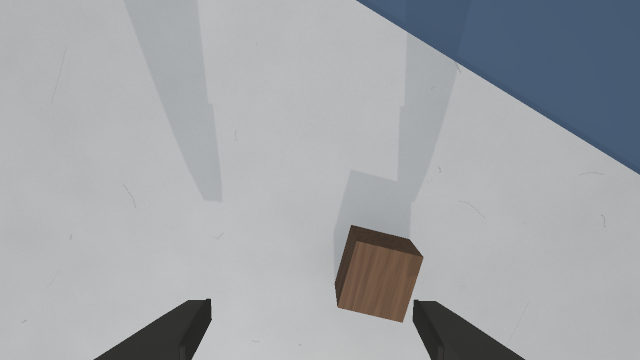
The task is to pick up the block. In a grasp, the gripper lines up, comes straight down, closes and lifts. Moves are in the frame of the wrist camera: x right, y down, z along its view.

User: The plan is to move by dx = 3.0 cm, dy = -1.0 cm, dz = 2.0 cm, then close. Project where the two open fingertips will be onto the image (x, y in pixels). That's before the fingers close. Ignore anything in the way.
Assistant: [307, 265] and [479, 266]

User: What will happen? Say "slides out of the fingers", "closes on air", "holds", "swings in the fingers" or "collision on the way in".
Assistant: holds
